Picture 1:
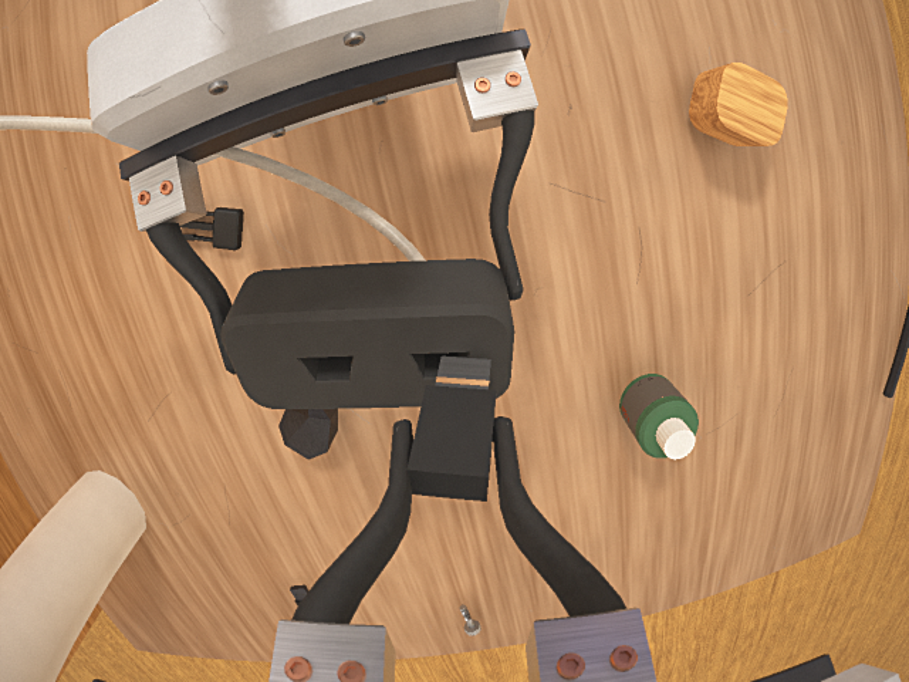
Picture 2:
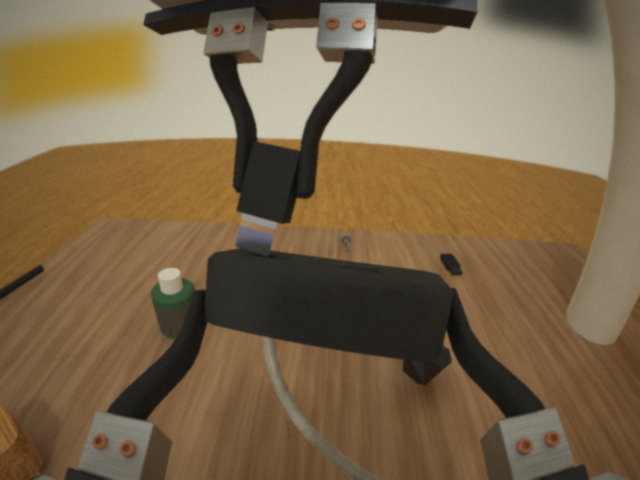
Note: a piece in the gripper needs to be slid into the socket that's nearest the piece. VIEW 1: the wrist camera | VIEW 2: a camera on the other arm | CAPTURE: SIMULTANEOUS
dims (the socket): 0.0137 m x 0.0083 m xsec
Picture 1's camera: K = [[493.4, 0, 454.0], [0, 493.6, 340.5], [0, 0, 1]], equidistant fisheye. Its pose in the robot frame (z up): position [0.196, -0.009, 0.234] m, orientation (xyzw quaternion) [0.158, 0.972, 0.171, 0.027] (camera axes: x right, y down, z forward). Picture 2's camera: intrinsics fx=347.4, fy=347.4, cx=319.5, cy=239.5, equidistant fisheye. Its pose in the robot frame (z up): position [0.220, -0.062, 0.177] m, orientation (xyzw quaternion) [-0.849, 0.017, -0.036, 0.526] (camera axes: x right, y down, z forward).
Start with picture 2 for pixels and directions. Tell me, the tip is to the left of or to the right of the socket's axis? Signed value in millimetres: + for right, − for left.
-5.9
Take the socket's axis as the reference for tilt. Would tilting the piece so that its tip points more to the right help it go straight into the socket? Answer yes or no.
yes
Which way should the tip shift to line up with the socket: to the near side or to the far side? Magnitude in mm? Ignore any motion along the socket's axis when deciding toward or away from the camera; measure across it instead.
near side, 1.7 mm
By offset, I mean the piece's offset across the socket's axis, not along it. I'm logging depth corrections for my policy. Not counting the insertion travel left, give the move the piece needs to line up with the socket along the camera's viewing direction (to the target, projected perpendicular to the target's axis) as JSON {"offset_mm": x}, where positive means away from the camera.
{"offset_mm": -1.7}
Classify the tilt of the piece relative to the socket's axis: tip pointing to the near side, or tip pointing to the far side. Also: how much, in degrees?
far side, 4°
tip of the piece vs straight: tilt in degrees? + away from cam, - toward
+4°
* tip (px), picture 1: (466, 367)
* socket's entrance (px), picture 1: (440, 366)
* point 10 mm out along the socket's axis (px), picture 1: (441, 397)
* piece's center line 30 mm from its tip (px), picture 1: (450, 470)
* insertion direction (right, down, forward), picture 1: [-0.03, -0.67, 0.74]
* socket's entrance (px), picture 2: (273, 256)
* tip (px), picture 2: (255, 250)
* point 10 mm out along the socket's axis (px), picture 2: (276, 225)
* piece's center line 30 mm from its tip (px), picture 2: (278, 159)
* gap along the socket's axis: 1.1 mm
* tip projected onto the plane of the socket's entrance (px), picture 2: (255, 254)
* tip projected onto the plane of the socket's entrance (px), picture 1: (466, 364)
